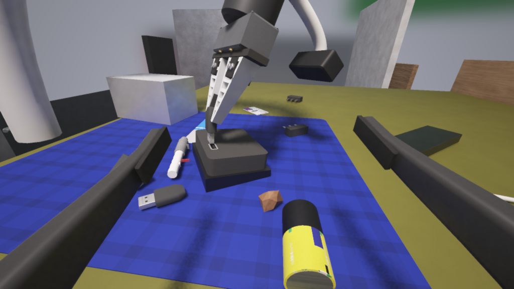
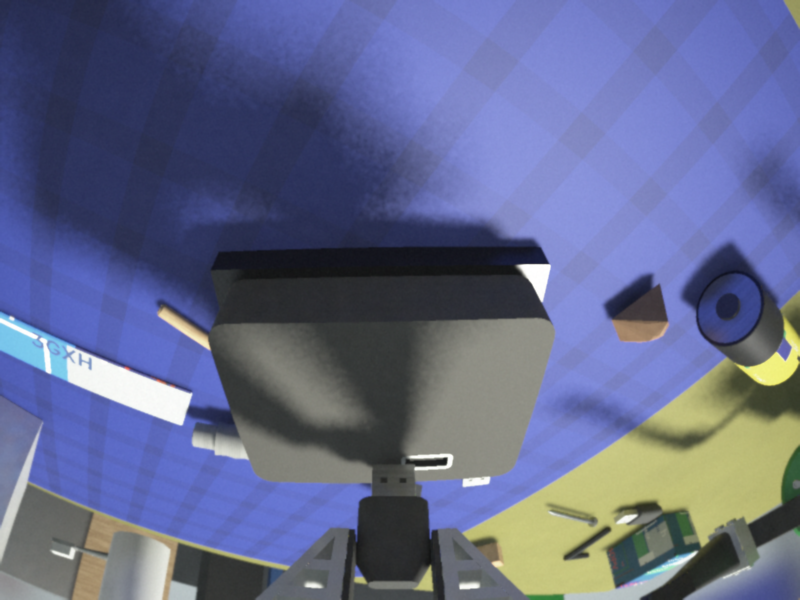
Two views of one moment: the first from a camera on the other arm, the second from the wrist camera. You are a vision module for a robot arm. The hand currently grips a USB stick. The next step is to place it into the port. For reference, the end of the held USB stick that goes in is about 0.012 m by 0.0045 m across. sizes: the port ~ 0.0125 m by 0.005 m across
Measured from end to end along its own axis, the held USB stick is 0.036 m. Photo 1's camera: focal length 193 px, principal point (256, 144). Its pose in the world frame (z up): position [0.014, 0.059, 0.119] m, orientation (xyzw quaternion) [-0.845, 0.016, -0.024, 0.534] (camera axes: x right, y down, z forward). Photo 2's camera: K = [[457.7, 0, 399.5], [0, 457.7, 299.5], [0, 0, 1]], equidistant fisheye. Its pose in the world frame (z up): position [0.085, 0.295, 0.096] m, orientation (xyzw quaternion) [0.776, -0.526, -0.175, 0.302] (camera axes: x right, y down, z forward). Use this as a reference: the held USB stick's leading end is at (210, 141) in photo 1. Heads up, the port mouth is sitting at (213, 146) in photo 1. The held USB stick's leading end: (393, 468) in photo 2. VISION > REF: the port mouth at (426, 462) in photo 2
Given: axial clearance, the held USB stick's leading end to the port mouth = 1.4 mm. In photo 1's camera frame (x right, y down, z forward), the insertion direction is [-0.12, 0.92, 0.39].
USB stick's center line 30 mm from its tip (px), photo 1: (211, 113)
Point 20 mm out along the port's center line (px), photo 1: (213, 127)
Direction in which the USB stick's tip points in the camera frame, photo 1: [-0.10, 0.93, 0.35]
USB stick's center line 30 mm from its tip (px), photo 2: (393, 563)
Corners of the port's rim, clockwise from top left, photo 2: (405, 458), (448, 456), (447, 466), (405, 467)
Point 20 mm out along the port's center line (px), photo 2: (433, 522)
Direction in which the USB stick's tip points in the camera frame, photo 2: [-0.01, -0.57, 0.82]
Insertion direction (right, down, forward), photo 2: [-0.05, -0.57, 0.82]
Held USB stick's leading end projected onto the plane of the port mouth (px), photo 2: (393, 464)
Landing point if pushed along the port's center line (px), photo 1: (210, 142)
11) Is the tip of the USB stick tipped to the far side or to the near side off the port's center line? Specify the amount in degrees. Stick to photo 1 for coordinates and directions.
Near side, 2°
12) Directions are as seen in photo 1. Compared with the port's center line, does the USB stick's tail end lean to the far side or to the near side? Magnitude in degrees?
Far side, 2°
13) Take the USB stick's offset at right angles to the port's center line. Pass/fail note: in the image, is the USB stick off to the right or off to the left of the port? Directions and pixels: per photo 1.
Off to the left
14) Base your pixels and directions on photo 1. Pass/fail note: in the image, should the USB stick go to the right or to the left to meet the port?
To the right
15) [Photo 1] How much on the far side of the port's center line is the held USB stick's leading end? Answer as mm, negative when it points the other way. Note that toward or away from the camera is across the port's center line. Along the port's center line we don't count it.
9
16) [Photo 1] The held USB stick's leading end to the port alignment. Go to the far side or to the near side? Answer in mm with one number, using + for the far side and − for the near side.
-9
